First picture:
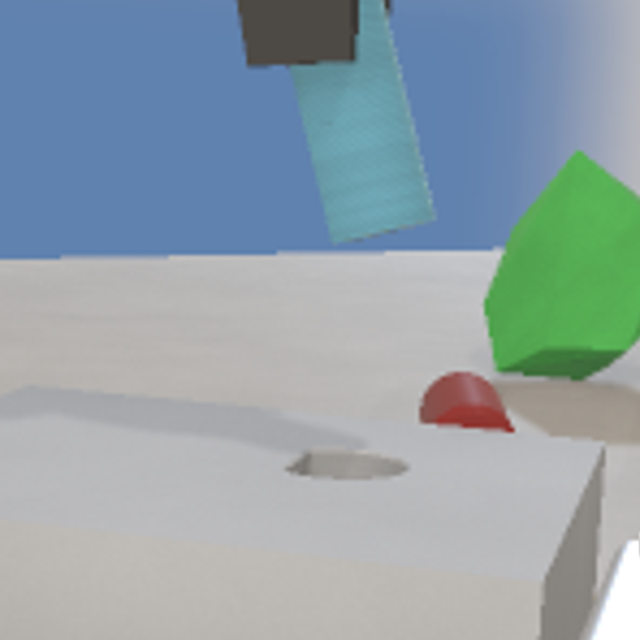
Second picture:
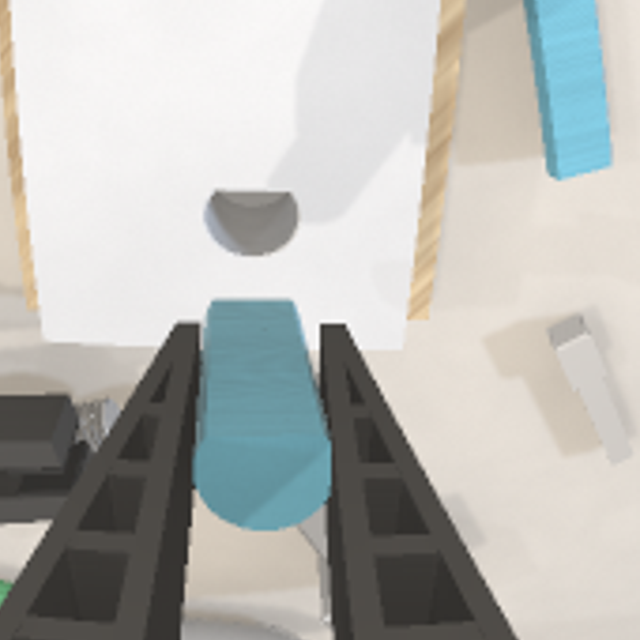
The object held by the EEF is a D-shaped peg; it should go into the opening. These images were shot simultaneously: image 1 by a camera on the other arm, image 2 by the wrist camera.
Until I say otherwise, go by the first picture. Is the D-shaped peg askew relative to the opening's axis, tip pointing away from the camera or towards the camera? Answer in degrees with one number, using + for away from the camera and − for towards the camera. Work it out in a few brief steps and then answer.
If it were straight, the D-shaped peg would be seen about 86° from end-on
It's seen about 91° from end-on
Its rear end leans 91 - 86 = 5° away from the camera, so its tip points towards the camera
So: -5
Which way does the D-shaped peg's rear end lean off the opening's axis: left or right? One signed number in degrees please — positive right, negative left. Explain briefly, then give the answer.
Tip at (376, 234)
20 mm back along its center line: (341, 89)
If it were straight, that would be at (385, 85)
The difference has a component of 43.0 px left
At about 7.45 px/mm, that's 43.0 / 7.45 = 5.8 mm
Its rear end leans asin(5.8 / 20) = 17° that way, so its tip points right
So: -17
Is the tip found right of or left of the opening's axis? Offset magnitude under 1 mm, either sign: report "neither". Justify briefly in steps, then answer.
Tip at (376, 234), opening at (338, 462)
Gap along the axis ≈ 31.7 mm
Pushed straight in, it lands at (363, 464)
Its miss has a component of 25.4 px right
Scale that way ≈ 7.29 px/mm
Offset = 25.4 / 7.29 = 3.5 mm
So: right
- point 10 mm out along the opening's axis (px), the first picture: (342, 391)
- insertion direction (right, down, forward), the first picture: [-0.06, 0.99, 0.11]
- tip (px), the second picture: (252, 325)
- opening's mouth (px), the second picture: (251, 218)
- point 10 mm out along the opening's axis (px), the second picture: (251, 243)
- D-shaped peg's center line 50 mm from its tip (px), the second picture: (264, 457)
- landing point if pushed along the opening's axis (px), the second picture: (253, 233)
